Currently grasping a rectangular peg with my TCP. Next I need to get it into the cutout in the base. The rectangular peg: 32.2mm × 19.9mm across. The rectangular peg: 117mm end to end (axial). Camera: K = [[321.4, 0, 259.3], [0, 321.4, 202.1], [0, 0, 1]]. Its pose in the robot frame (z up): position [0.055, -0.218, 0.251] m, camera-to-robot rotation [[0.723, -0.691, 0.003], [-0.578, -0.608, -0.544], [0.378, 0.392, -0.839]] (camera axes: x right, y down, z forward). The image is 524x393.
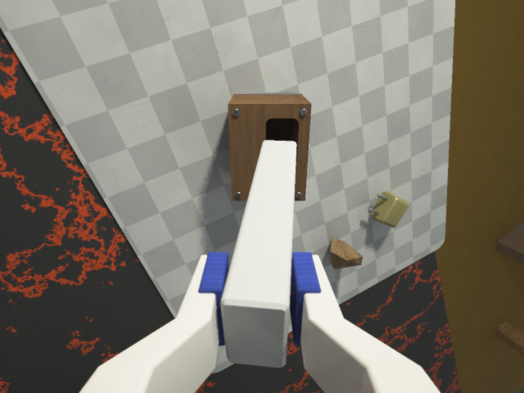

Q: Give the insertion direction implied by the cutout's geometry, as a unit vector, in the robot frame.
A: [0.30, -0.24, -0.93]
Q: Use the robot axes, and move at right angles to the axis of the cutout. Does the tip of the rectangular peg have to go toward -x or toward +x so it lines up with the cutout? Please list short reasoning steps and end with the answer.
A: Move to the right ≈ 4.7 mm, along [0.84, -0.39, 0.37]
Move further from the camera ≈ -0.1 mm, along [-0.45, -0.89, 0.08]
x: 4.7 × 0.84 + -0.1 × -0.45 = 4.0 mm
Answer: +x
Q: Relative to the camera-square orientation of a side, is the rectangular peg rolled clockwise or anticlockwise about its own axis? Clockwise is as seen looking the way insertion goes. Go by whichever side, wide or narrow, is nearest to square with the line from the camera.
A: anticlockwise
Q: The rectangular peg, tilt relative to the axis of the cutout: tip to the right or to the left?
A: right
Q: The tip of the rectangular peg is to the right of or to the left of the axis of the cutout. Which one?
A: left
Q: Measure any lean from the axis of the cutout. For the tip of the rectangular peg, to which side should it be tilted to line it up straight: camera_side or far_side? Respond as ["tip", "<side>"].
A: ["tip", "far_side"]
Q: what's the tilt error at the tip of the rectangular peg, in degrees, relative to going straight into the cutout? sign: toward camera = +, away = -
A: +7°
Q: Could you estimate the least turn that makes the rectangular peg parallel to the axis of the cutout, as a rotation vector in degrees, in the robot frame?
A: [-2, 10, -3]
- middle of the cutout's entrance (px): [281, 143]
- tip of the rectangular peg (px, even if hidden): [278, 164]
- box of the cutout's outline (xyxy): [265, 118, 299, 166]
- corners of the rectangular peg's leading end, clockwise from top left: [264, 141], [294, 142], [292, 186], [264, 185]
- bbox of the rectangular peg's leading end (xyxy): [264, 141, 294, 186]
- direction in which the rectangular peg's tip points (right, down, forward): [0.11, -0.55, 0.83]
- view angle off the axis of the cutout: 15°
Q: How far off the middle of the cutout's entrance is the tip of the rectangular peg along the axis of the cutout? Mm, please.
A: Can't tell exactly from this far: about 43 to 68 mm. A closer look would help.
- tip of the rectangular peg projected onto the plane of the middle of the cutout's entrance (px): [275, 144]
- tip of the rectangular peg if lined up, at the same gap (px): [286, 163]
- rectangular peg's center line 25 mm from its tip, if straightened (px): [281, 179]
